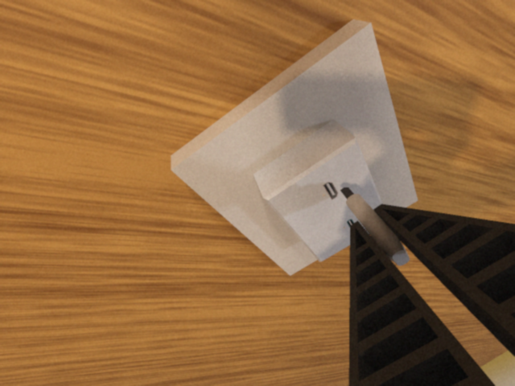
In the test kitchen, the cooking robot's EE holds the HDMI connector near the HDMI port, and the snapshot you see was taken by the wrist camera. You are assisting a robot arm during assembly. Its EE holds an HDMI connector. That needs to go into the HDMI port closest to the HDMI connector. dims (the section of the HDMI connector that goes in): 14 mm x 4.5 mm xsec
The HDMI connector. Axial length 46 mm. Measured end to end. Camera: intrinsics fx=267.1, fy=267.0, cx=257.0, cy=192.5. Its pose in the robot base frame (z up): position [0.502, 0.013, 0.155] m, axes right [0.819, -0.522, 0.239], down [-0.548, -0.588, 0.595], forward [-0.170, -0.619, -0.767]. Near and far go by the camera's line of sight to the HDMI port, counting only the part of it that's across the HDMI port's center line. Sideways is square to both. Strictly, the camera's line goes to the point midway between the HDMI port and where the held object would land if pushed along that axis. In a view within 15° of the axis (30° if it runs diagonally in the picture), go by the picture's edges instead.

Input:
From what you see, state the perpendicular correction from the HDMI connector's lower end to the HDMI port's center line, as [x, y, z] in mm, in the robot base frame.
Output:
[-6.0, -0.1, 0.0]
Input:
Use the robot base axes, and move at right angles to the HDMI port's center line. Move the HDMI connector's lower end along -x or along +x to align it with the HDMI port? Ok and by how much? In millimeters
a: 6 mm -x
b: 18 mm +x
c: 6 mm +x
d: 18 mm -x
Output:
a
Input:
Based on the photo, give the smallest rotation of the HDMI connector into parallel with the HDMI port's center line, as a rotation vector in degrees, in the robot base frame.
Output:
[2, 1, 0]
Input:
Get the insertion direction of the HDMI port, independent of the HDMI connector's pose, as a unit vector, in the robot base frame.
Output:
[0.00, 0.00, -1.00]
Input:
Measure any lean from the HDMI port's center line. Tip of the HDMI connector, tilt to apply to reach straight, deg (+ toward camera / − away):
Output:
2°
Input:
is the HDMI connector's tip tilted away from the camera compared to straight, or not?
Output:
yes
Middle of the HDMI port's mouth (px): [331, 190]
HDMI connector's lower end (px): [348, 194]
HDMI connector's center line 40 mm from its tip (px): [392, 247]
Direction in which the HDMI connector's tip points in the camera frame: [-0.21, -0.58, 0.79]
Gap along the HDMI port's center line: 10 mm
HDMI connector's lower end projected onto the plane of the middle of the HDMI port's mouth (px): [340, 184]
